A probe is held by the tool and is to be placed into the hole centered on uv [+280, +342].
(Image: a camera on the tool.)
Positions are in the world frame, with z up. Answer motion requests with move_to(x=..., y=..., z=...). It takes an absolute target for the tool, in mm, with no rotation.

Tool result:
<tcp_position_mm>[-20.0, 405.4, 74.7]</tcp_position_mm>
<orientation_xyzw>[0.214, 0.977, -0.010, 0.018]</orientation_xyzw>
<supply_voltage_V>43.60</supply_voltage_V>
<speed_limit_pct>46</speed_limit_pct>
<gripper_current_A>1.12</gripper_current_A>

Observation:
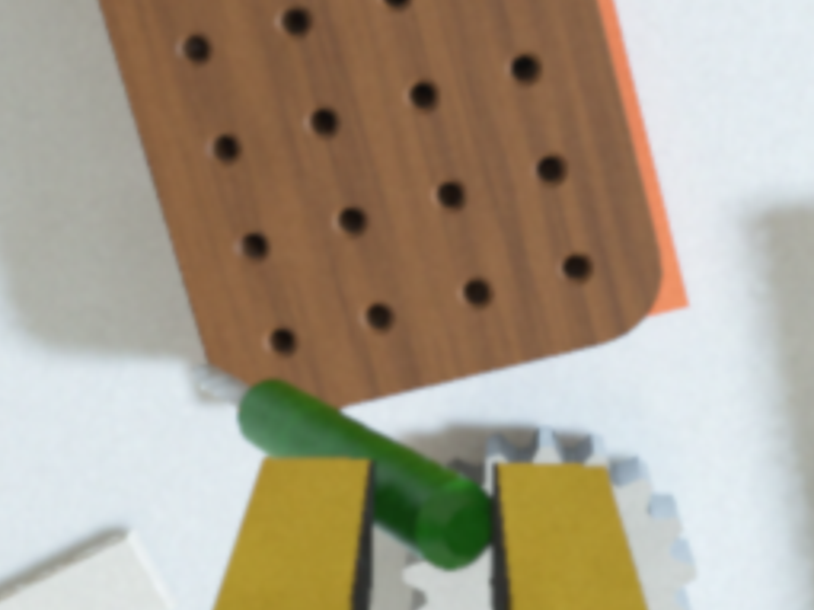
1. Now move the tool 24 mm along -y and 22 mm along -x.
move_to(x=-42.0, y=381.4, z=74.7)
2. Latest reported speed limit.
46%
